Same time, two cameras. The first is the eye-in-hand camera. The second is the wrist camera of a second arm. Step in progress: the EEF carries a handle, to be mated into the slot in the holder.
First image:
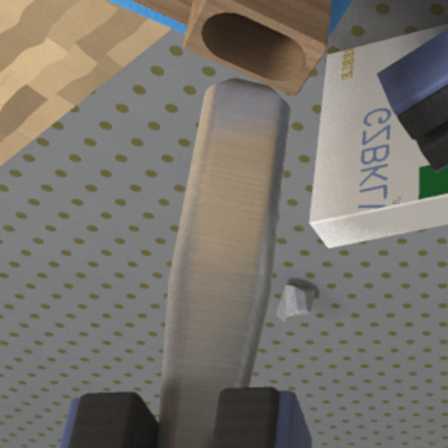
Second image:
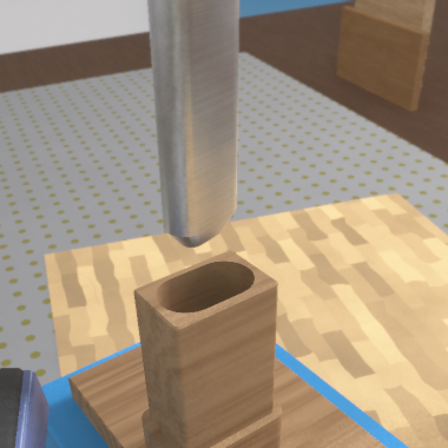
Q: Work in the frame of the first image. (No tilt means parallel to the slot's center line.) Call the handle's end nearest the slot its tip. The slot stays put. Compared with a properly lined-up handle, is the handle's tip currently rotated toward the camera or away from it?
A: The tip is rotated 2° away from the camera.
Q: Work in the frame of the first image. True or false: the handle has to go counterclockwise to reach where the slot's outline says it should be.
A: False.
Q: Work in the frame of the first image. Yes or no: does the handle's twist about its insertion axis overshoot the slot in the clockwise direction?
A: No
